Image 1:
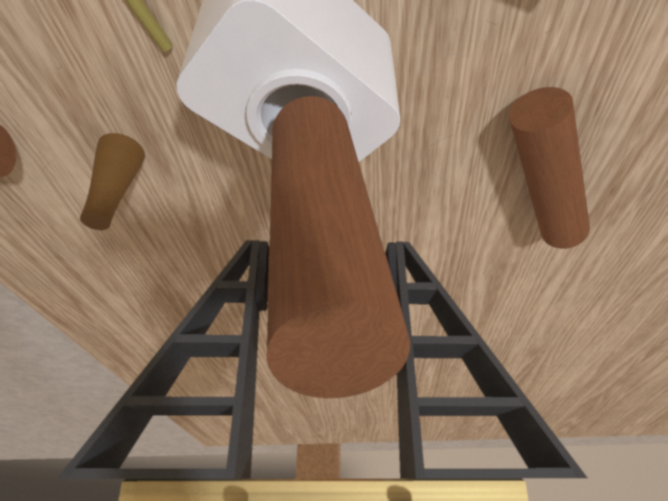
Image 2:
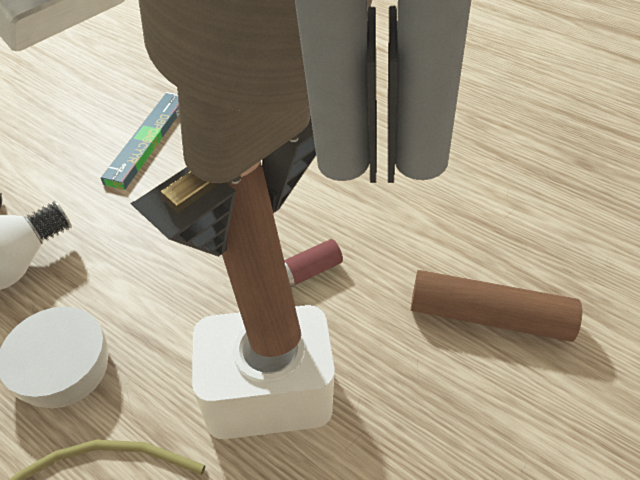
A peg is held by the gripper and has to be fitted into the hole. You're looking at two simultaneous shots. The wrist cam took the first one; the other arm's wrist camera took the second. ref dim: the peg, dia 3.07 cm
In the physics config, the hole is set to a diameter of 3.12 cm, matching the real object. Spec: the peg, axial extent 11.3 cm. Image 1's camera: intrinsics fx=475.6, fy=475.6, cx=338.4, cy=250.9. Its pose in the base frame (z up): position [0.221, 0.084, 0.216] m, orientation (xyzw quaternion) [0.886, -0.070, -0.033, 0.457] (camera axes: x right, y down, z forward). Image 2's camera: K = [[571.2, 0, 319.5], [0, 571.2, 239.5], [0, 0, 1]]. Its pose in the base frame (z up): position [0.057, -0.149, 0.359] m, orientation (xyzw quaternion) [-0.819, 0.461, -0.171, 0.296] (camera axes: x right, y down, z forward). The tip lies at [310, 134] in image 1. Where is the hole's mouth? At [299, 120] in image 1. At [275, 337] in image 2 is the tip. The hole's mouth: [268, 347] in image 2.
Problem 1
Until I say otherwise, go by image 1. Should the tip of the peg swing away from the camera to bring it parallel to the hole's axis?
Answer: No
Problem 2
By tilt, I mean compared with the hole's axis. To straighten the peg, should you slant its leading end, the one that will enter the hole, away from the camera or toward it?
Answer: toward
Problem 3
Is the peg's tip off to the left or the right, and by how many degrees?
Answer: The left, 4°
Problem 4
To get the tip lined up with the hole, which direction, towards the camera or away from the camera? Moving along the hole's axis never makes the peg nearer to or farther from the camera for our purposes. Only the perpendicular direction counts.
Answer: Towards
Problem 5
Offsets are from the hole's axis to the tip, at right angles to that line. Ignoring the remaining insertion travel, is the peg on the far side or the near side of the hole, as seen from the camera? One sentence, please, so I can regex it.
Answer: It is on the far side.
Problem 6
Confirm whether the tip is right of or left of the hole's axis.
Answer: Right
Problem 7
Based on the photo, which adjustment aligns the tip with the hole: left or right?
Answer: Left
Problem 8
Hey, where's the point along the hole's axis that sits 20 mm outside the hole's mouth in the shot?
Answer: [296, 155]
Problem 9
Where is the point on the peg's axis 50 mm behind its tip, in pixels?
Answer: [319, 199]
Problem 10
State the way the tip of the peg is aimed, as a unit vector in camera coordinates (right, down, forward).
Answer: [-0.10, -0.61, 0.79]
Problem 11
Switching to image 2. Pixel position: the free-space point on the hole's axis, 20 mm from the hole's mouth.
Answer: [266, 329]
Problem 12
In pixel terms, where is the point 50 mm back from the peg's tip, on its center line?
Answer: [257, 270]
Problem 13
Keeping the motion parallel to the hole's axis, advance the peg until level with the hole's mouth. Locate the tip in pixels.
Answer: [276, 342]
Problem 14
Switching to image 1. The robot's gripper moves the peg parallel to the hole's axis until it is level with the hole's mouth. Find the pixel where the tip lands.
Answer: [311, 123]
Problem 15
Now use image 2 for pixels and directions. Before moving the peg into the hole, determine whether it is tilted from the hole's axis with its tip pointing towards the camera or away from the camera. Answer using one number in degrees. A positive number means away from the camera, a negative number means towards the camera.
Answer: -16
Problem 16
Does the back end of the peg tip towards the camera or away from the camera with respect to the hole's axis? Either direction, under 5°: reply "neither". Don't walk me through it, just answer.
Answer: Away
